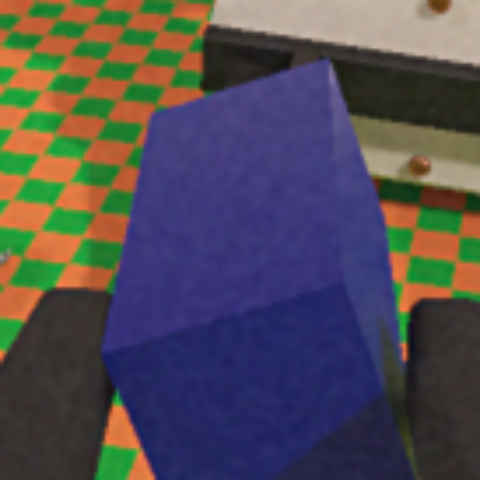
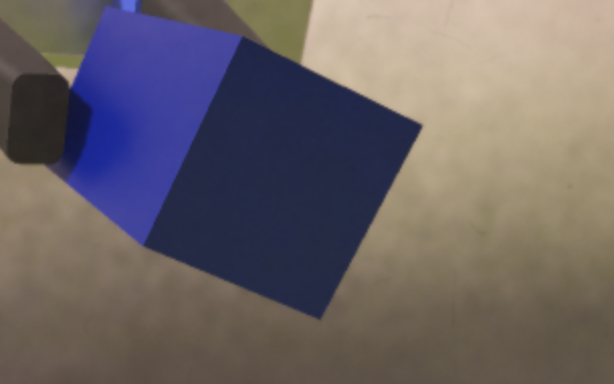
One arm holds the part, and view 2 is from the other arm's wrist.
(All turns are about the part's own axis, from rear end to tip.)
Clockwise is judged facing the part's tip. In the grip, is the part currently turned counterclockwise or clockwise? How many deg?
clockwise, 20 degrees
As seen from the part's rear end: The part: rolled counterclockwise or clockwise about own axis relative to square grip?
counterclockwise
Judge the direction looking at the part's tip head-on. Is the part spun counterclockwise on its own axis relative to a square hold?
no
